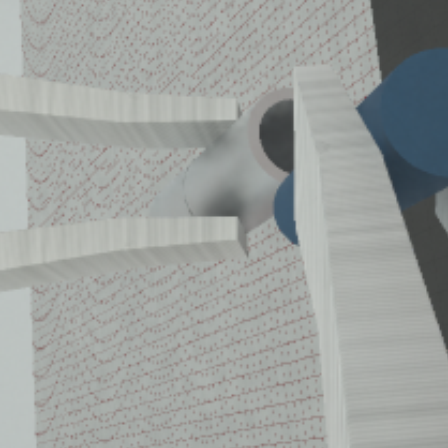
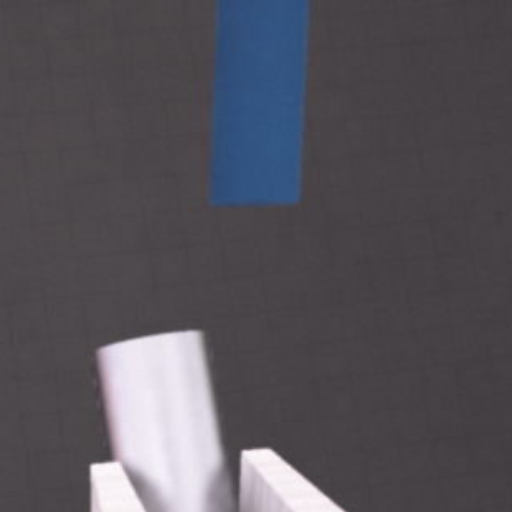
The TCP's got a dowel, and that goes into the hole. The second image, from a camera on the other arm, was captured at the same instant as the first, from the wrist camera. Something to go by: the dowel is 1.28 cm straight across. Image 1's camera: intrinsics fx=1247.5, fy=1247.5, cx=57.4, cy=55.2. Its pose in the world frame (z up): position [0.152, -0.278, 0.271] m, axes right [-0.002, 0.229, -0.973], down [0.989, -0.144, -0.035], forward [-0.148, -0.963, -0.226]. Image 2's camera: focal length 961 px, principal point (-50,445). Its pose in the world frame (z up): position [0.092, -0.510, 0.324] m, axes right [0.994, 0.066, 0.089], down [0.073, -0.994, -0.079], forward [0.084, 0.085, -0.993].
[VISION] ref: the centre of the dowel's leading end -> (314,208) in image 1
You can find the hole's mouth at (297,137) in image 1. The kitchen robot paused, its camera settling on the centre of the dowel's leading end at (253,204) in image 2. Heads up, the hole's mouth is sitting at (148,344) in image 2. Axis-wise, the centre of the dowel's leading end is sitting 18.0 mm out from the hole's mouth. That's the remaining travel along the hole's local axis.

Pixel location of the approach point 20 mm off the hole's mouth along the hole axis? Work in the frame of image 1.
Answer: (344,99)
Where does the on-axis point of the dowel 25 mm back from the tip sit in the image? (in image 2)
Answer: (261,27)
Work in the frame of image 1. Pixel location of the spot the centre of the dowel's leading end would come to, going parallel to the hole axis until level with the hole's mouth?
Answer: (272,235)
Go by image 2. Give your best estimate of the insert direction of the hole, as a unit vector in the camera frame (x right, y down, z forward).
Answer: [0.15, 0.99, -0.05]
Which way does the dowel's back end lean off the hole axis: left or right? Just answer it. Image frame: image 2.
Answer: right
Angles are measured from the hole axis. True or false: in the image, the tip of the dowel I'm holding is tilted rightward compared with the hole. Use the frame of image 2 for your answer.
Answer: False
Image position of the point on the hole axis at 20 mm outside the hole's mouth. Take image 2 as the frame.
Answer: (128,218)
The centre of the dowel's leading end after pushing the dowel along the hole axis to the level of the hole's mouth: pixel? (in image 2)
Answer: (273,321)
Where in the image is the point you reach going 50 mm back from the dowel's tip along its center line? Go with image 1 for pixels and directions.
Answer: (388,154)
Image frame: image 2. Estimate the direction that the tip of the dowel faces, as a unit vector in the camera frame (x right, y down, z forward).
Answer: [0.01, 0.98, 0.18]
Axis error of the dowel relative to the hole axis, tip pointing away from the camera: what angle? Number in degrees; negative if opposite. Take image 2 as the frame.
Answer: 10.5
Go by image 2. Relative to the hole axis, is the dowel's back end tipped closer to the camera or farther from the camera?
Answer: closer
